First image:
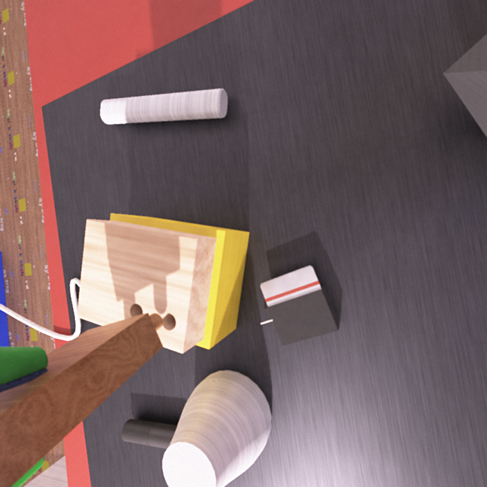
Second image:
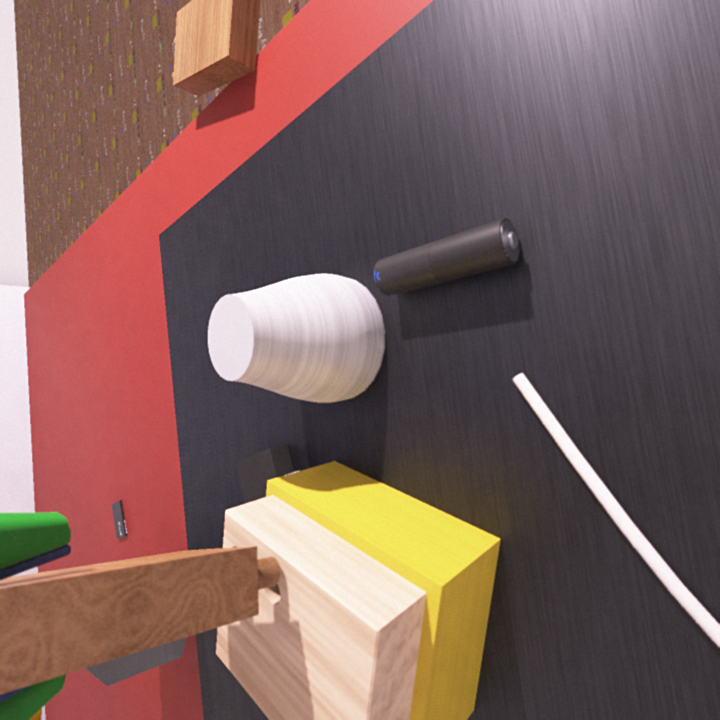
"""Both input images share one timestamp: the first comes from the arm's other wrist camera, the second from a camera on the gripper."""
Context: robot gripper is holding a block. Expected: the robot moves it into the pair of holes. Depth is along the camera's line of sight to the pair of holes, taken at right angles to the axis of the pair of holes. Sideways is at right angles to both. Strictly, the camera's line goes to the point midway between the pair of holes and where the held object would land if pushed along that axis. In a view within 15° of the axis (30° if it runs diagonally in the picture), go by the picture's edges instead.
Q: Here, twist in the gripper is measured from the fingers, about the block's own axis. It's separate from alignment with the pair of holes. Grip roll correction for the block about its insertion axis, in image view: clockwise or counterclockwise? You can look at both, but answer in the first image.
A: clockwise

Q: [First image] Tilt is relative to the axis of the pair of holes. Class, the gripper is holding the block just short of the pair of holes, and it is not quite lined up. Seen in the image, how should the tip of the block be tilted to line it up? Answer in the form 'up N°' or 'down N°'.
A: down 11°

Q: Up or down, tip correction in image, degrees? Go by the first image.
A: Down 11°

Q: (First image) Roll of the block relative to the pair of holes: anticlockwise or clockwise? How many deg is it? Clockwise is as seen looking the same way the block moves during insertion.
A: 27° anticlockwise

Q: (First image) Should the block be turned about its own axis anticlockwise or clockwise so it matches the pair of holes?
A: Clockwise

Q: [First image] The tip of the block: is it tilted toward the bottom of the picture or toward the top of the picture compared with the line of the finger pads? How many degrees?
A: 11° up

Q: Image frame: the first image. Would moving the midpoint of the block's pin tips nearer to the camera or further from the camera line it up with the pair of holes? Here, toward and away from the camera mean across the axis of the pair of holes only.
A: Nearer

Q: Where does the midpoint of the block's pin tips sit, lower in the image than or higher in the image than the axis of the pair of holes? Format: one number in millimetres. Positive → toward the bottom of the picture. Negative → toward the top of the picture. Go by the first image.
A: 1.5

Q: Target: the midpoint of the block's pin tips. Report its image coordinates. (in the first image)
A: [142, 324]

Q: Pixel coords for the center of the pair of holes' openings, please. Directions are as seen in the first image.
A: [152, 316]

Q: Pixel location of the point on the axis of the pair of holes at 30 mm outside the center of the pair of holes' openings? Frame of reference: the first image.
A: [103, 336]

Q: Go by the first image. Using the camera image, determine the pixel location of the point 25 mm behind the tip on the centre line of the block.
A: [102, 353]

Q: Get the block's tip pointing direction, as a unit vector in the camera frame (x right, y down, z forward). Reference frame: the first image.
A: [0.35, -0.23, 0.91]

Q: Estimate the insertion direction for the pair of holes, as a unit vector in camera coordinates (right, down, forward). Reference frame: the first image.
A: [0.36, -0.02, 0.93]

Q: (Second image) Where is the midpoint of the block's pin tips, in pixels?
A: [253, 571]

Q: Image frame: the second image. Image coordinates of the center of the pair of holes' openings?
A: [253, 573]

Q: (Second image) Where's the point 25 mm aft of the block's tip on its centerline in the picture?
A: [175, 587]

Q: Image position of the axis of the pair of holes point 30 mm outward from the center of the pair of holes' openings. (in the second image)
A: [159, 618]

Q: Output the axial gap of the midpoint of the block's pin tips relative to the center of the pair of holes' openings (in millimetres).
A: 2.6

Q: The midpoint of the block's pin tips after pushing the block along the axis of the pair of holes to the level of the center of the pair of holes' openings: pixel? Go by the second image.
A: [260, 567]

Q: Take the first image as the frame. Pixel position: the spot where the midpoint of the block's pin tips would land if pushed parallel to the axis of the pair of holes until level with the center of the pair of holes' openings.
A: [145, 322]
